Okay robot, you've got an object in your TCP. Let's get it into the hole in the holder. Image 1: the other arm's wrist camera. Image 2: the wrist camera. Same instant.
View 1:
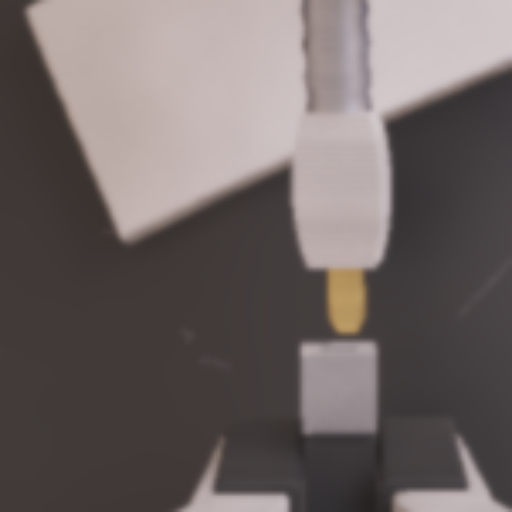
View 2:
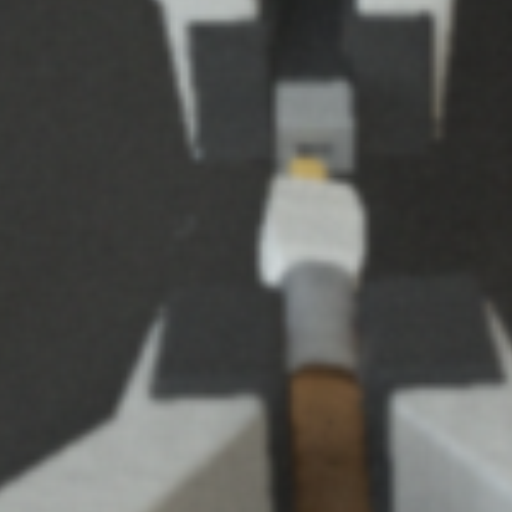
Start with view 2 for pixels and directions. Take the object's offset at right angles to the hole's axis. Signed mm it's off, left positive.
1 mm
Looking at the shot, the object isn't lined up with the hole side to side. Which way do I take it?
Right
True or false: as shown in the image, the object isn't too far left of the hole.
False
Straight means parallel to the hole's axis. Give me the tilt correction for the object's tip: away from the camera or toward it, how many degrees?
Toward the camera, 7°
